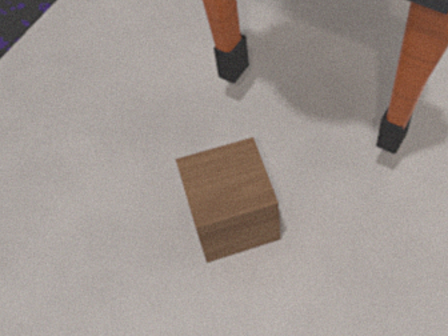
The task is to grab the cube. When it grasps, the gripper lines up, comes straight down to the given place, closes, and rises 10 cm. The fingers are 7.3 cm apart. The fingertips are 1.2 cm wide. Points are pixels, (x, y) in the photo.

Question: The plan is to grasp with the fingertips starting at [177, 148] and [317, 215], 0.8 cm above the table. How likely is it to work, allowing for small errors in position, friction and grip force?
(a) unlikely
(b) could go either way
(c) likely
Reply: a
